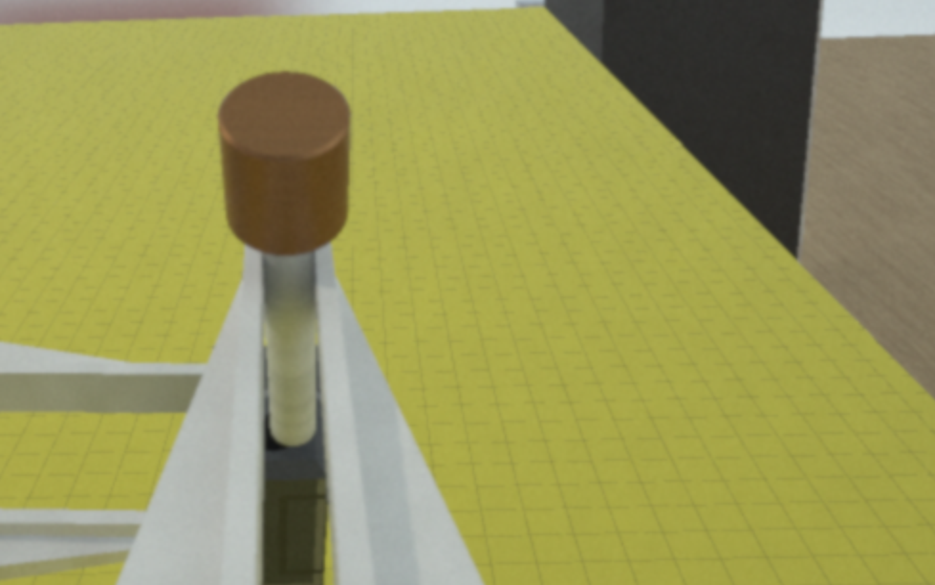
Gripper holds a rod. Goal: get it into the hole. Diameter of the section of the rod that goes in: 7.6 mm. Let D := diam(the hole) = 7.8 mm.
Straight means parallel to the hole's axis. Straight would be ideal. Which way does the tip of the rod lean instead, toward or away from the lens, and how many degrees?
Away from the lens, 4°
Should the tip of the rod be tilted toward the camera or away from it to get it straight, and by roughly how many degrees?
Toward the camera, 4°
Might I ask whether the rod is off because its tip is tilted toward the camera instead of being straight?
No
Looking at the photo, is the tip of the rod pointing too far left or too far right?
It's pointing too far right.
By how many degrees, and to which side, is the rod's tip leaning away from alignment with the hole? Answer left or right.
2 degrees, right
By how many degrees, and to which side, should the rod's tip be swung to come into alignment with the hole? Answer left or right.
2 degrees, left
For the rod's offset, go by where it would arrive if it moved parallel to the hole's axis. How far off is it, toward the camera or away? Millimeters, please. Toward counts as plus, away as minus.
+1.2 mm
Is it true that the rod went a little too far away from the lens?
No
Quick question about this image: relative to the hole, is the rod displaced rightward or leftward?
It's displaced rightward.
